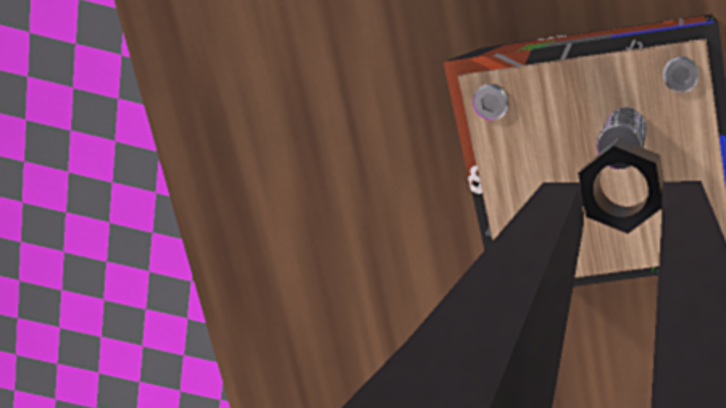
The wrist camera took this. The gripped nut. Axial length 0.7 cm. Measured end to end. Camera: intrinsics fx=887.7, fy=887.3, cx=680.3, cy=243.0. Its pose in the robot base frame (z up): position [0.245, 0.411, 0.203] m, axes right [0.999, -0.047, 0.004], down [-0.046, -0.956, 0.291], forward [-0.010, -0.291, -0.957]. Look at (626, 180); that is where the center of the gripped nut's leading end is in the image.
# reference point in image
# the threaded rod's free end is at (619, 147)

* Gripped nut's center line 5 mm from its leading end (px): (622, 187)
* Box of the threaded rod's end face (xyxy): [596, 124, 642, 169]
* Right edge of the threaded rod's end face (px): (642, 147)
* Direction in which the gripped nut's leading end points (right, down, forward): [0.07, -0.29, 0.95]
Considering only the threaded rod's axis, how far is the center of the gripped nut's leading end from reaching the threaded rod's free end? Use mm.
Hard to tell from nearly end-on: about 0 to 5 mm. A look from the side would help.
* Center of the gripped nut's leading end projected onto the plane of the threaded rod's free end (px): (626, 178)
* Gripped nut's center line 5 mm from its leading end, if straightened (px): (624, 187)
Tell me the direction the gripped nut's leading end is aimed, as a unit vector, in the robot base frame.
[0.08, 0.00, -1.00]
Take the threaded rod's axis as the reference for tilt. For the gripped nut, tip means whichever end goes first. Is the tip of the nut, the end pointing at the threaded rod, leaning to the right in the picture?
Yes
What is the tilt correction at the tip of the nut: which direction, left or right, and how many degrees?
Left, 5°
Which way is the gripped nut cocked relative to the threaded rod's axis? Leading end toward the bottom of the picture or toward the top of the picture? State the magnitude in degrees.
0°
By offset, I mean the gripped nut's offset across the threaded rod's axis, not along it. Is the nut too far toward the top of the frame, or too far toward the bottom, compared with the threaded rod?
Too far toward the bottom
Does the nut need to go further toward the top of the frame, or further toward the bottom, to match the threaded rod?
Further toward the top
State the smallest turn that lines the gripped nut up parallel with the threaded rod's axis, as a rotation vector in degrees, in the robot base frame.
[0, 5, 0]
